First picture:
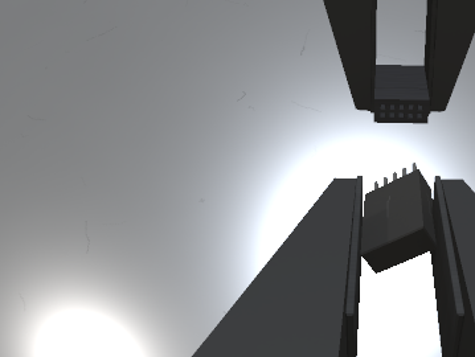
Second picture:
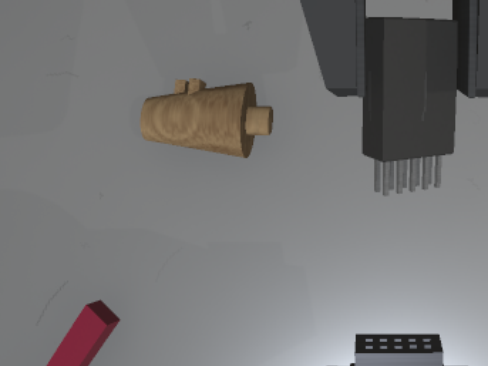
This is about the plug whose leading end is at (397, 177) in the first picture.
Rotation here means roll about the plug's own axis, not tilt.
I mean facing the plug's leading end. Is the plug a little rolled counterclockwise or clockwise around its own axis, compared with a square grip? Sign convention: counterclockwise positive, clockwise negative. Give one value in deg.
-31
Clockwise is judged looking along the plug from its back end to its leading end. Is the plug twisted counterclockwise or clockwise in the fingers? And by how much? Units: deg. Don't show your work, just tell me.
counterclockwise, 31 deg
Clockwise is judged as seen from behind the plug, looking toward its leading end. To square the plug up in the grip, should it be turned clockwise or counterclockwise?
clockwise
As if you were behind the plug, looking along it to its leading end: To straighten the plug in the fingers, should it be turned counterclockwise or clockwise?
clockwise
